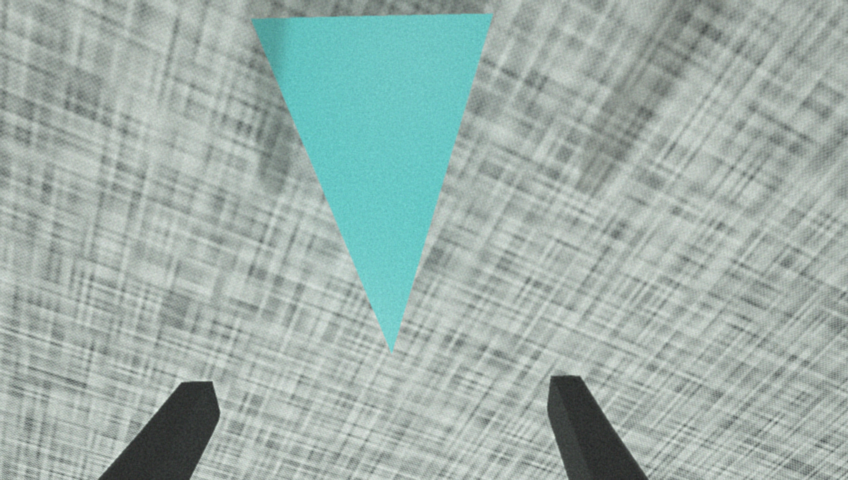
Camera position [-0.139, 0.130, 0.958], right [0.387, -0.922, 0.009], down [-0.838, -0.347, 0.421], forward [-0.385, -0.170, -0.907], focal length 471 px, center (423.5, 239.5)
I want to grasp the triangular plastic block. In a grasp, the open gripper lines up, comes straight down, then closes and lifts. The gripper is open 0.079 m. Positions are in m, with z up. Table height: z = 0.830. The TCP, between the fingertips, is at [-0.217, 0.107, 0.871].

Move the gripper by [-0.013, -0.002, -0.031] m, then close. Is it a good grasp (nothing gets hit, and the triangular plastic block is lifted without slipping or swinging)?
No

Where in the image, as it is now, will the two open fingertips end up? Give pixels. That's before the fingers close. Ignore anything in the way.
[252, 356] and [508, 352]

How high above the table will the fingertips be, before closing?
0.010 m

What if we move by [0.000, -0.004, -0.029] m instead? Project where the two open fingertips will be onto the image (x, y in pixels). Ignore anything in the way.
[269, 330] and [537, 326]

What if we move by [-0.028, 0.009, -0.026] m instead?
[202, 390] and [458, 386]

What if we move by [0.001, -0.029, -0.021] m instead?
[346, 371] and [620, 367]

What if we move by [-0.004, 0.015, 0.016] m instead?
[112, 444] and [496, 438]

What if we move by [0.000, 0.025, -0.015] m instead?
[140, 326] and [447, 321]
